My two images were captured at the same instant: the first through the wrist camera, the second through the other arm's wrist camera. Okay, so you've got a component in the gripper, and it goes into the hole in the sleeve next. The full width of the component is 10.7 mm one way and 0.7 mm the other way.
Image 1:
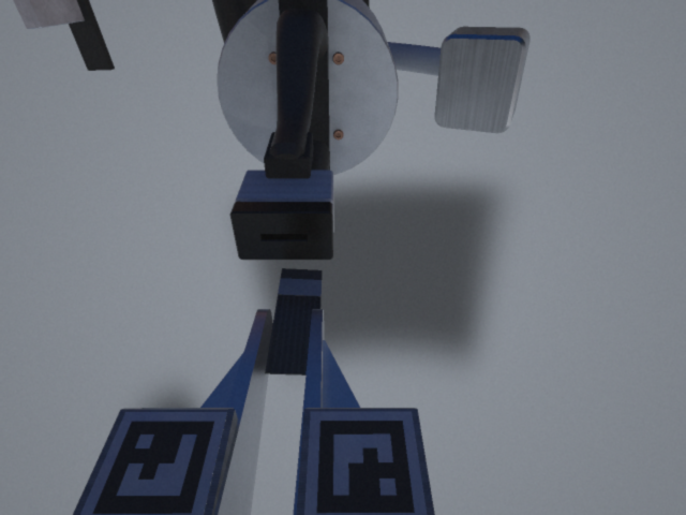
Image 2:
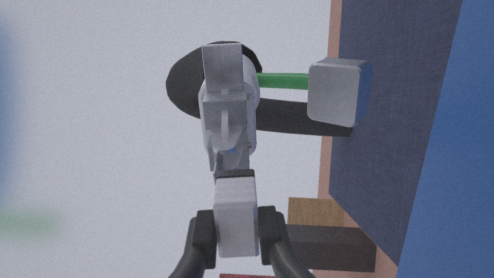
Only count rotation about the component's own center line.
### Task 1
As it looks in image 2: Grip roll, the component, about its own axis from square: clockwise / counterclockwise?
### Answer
counterclockwise
